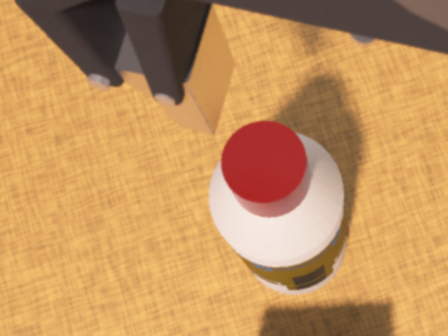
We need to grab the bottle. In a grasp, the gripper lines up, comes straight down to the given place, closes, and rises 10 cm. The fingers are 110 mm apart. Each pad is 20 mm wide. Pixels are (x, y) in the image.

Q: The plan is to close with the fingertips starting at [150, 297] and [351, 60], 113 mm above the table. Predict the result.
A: It's held firmly, and lifts cleanly.
